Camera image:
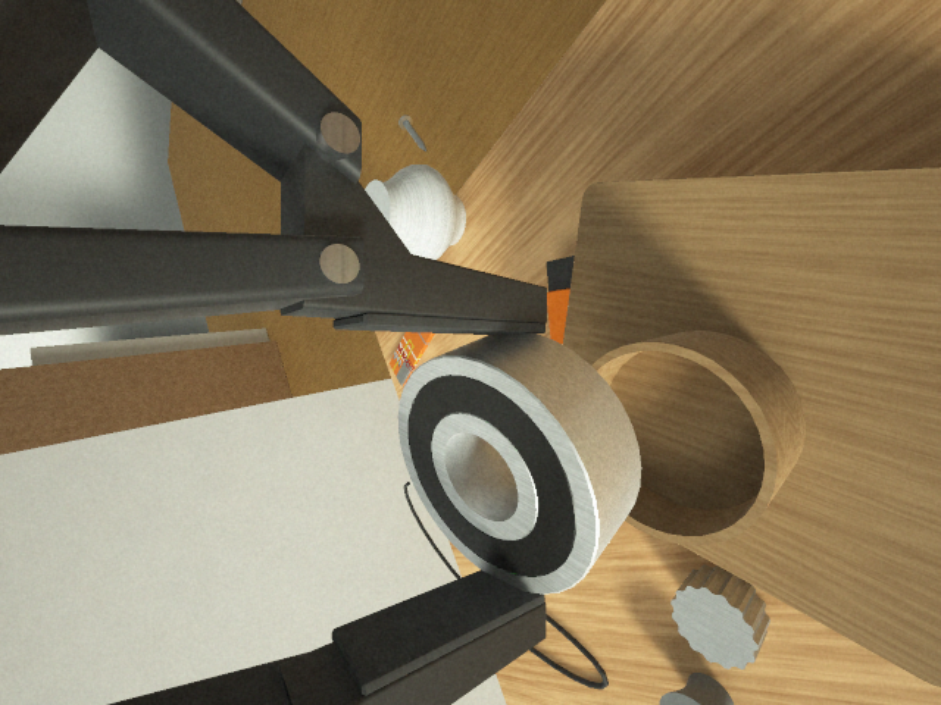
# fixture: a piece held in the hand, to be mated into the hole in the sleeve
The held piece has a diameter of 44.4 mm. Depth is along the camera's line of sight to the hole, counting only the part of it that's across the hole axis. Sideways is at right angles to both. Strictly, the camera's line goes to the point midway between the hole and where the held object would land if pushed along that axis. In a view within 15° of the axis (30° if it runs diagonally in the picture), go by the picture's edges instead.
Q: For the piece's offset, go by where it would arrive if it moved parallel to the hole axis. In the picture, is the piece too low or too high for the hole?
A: It's too high in the picture.
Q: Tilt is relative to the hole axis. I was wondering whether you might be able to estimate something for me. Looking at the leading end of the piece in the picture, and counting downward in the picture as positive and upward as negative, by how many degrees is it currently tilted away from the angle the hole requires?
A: -10°
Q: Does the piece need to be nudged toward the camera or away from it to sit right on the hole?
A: Toward it
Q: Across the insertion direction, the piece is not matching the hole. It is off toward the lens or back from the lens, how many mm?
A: Back from the lens, 3 mm.
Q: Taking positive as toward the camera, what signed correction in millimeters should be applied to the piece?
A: +3 mm
